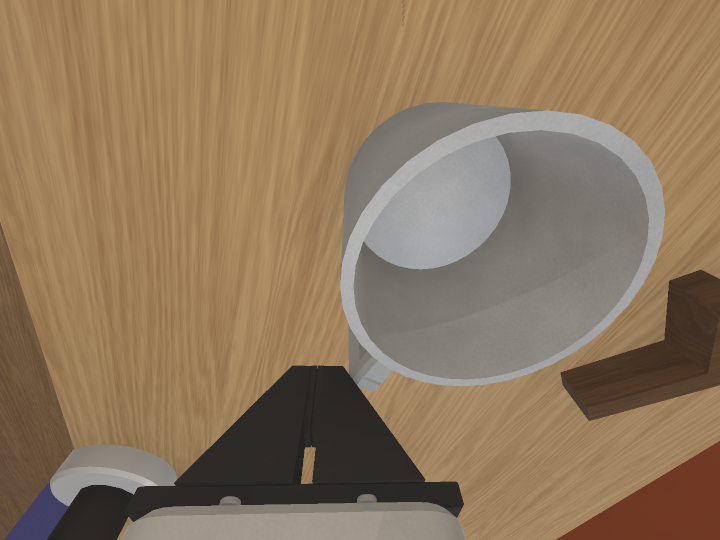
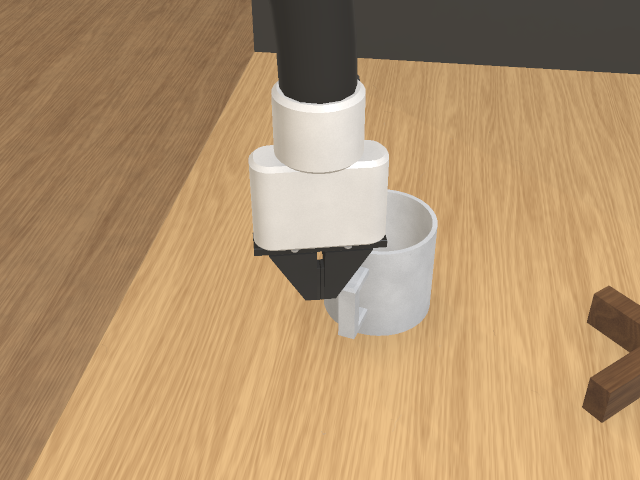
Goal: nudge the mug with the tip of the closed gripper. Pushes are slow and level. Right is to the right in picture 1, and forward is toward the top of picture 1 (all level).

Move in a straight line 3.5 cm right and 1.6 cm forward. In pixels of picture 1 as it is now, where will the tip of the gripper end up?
(405, 343)

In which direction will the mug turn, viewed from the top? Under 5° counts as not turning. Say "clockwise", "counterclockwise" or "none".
counterclockwise

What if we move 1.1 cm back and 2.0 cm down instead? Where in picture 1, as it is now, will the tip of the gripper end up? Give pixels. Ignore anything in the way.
(323, 355)

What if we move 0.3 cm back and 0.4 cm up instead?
(317, 384)
